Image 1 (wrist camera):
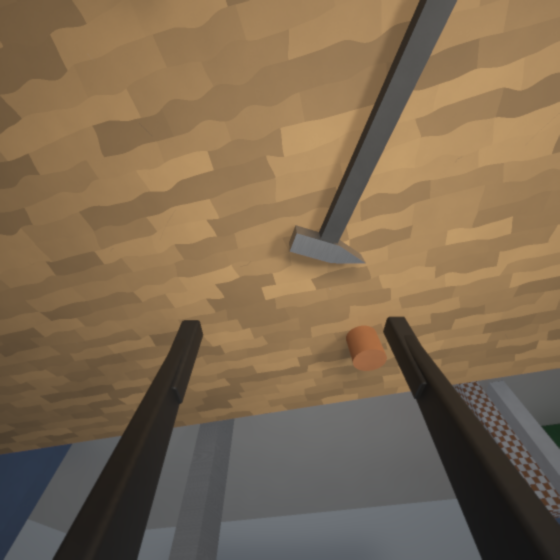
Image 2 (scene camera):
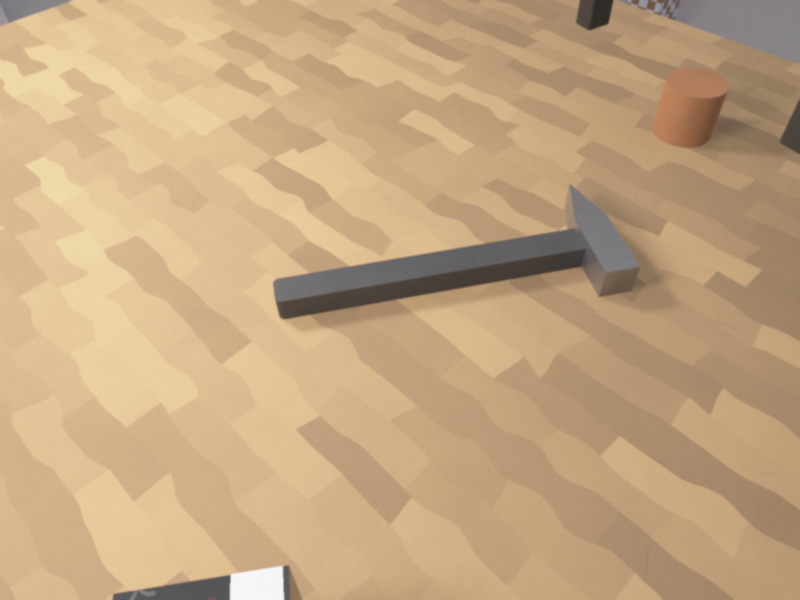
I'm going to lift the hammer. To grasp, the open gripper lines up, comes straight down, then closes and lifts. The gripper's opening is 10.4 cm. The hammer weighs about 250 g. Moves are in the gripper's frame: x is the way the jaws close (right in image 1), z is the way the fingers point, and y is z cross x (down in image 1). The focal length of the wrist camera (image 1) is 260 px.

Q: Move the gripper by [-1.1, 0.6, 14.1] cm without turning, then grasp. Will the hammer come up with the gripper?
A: No.

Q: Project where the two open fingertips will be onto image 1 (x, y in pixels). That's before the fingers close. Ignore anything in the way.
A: [224, 234] and [325, 232]

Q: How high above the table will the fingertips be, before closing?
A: 0.8 cm
